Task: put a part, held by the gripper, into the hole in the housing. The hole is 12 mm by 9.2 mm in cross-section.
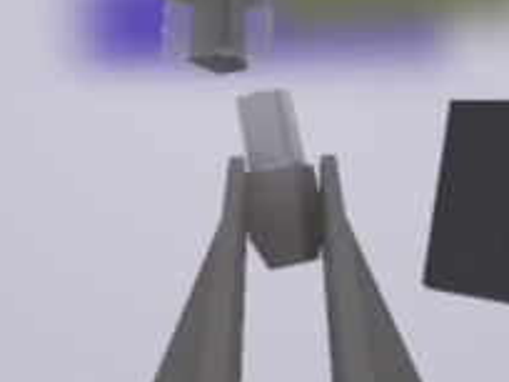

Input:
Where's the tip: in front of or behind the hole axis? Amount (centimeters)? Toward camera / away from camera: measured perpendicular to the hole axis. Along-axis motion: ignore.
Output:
in front, 0.60 cm

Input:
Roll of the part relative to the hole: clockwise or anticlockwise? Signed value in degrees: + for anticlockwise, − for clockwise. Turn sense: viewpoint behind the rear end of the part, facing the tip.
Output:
-4

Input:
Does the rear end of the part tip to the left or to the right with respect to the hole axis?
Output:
right

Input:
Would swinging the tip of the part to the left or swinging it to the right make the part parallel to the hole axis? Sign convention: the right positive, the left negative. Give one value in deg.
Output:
10

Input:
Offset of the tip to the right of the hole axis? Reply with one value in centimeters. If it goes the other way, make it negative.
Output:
0.97

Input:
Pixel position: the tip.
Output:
(262, 96)

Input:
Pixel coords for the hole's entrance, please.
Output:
(218, 64)

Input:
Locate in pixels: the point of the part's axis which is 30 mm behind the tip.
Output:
(291, 249)

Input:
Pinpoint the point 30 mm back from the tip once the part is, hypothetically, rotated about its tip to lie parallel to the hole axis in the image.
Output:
(263, 252)

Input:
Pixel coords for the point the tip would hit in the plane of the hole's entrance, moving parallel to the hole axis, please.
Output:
(262, 56)
